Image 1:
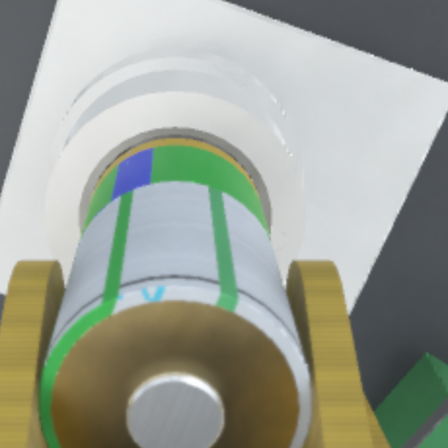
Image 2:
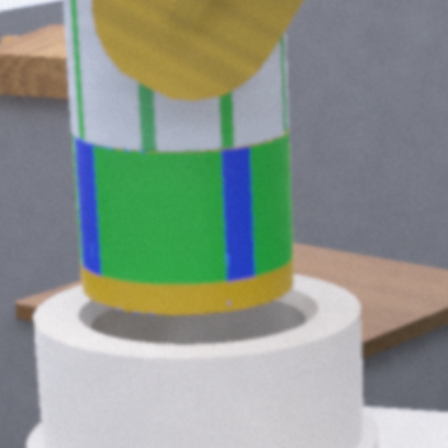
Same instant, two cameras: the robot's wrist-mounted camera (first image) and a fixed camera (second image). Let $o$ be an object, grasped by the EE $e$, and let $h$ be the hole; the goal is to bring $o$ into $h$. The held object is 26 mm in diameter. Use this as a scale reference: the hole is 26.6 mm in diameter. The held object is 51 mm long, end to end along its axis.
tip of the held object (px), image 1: (175, 221)
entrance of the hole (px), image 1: (175, 221)
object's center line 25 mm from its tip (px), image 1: (175, 295)
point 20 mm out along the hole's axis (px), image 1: (175, 275)
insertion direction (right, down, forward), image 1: [0.00, -0.37, 0.93]
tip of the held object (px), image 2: (189, 287)
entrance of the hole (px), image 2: (199, 310)
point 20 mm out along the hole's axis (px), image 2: (191, 152)
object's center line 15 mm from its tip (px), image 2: (183, 169)
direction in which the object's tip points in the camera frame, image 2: [-0.02, 0.94, 0.35]
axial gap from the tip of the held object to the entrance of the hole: 2.9 mm
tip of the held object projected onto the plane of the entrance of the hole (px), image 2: (190, 310)
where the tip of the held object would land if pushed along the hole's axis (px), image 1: (175, 214)
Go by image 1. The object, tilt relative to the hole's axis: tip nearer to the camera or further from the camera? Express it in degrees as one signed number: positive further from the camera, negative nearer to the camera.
0
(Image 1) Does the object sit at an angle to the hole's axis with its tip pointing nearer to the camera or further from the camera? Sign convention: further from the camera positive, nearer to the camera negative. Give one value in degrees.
0
